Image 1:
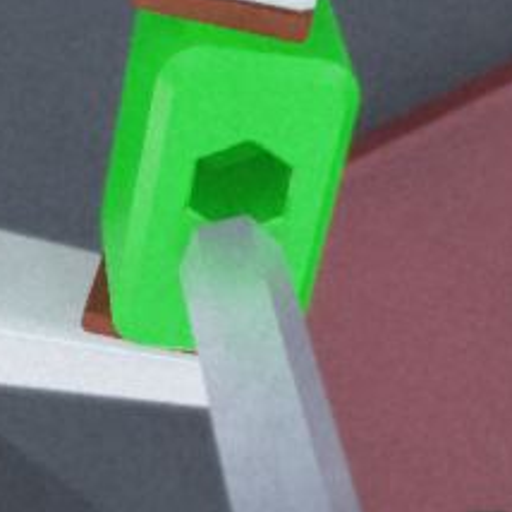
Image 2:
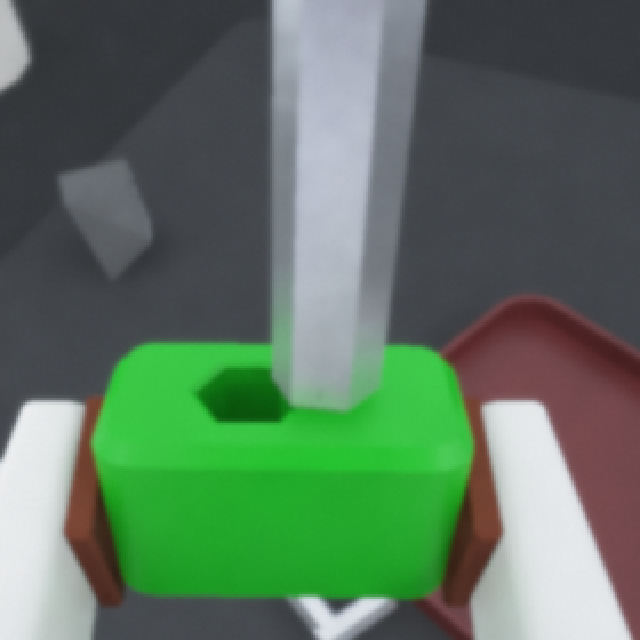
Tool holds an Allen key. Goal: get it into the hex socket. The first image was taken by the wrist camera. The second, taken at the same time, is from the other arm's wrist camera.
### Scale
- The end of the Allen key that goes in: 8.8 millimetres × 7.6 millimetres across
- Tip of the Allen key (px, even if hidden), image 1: [229, 253]
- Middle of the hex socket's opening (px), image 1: [240, 190]
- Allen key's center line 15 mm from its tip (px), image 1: [258, 365]
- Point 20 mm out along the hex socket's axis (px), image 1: [274, 337]
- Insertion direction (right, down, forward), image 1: [-0.17, -0.57, 0.80]
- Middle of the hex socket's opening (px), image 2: [250, 390]
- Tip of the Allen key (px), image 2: [325, 387]
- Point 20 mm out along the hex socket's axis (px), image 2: [241, 118]
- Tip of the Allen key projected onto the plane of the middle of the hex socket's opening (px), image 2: [324, 390]
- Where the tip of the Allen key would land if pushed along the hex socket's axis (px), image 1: [228, 251]
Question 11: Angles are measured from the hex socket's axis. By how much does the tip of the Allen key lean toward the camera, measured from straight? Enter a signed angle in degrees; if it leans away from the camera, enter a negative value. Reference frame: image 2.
2°
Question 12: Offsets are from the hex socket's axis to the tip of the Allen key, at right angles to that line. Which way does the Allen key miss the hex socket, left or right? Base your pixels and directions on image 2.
right
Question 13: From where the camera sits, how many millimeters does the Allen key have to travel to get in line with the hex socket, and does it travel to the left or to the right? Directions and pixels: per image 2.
6.0 mm, to the left
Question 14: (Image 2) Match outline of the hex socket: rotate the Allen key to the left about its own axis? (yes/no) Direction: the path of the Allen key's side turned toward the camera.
No
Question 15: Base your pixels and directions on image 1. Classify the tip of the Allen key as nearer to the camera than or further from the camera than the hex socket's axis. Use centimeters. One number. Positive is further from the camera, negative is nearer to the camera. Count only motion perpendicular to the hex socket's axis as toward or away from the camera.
0.57
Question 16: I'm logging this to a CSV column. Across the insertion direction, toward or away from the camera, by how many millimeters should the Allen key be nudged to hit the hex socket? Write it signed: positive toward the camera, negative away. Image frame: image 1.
5.7
